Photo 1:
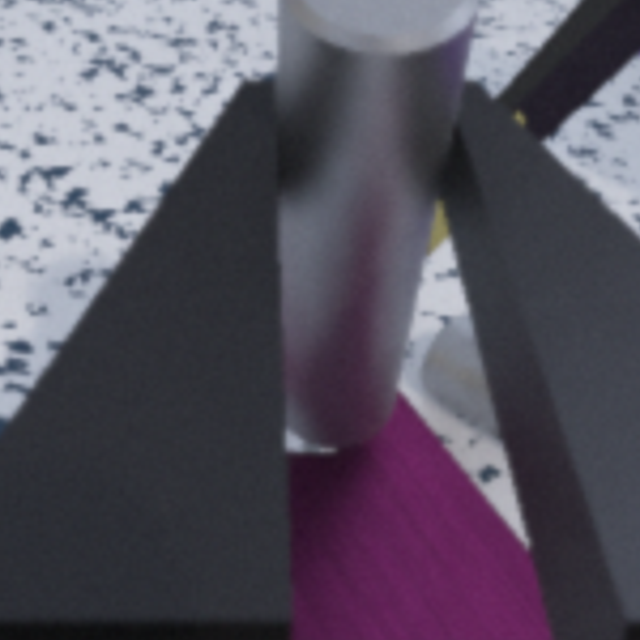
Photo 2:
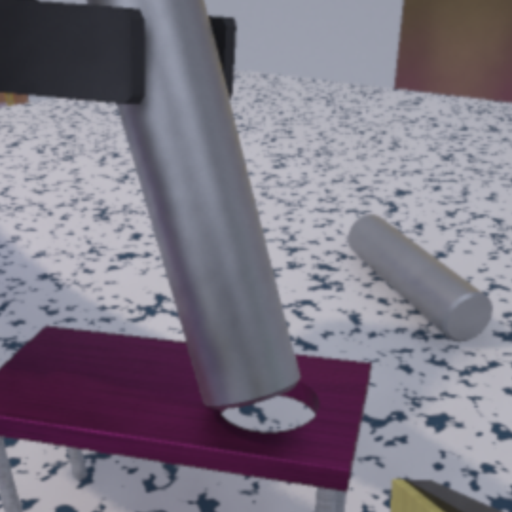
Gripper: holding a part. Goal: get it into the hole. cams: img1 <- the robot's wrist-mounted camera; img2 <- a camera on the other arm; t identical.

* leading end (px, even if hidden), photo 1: (332, 391)
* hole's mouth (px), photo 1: (300, 406)
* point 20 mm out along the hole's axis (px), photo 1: (314, 326)
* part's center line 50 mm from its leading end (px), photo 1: (347, 261)
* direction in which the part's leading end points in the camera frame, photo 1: [0.00, 0.61, 0.79]
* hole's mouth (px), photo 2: (268, 401)
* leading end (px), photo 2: (253, 394)
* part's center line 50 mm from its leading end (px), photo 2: (198, 195)
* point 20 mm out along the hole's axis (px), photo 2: (269, 333)
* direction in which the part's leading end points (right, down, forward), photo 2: [0.27, 0.94, 0.22]
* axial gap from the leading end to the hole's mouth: 5 mm
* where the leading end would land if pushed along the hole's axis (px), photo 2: (253, 410)
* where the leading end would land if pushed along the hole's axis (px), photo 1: (328, 410)

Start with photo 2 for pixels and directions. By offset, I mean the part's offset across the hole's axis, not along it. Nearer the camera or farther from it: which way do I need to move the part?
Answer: Farther from it.

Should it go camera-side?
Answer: No.

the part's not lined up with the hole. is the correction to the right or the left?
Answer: to the right

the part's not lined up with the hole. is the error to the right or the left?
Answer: to the left

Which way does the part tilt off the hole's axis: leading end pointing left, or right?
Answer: right

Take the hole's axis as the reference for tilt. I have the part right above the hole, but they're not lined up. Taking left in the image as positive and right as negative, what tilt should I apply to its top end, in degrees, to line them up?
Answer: -15°

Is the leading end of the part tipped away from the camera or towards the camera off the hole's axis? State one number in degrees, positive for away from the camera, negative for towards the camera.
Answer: -21

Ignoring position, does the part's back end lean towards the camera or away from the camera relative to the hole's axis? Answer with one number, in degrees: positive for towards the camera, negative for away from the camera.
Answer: -21

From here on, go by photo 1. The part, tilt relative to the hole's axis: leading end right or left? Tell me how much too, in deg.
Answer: right, 2 degrees

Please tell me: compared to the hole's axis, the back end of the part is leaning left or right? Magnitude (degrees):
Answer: left, 2 degrees
